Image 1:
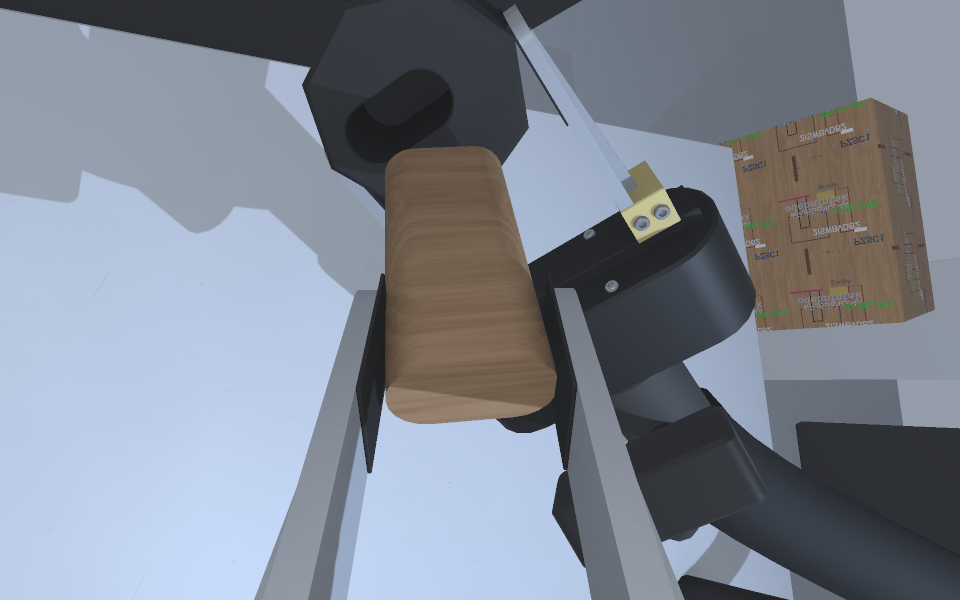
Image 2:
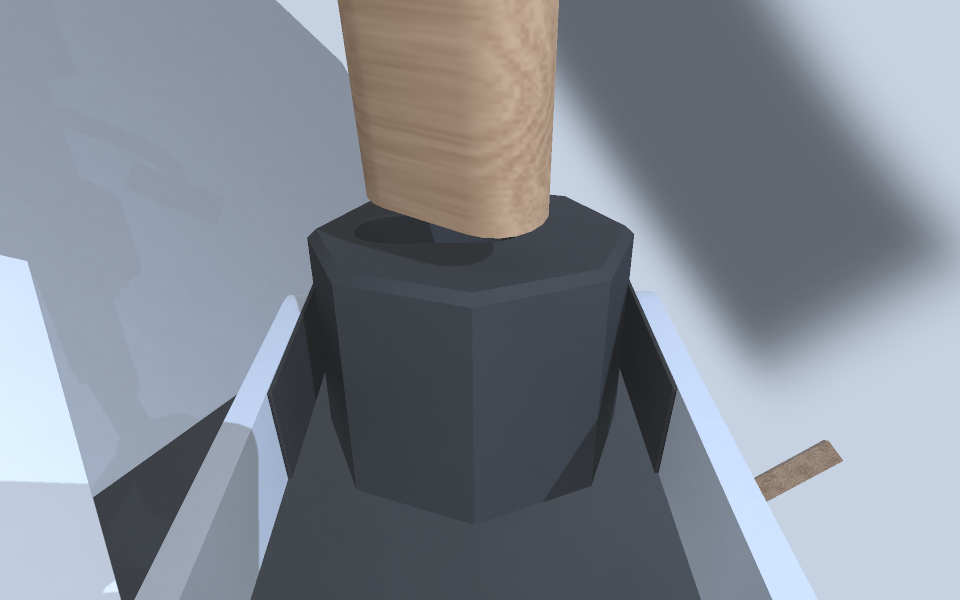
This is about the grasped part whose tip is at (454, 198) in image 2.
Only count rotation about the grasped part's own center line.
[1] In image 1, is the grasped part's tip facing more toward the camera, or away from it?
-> away
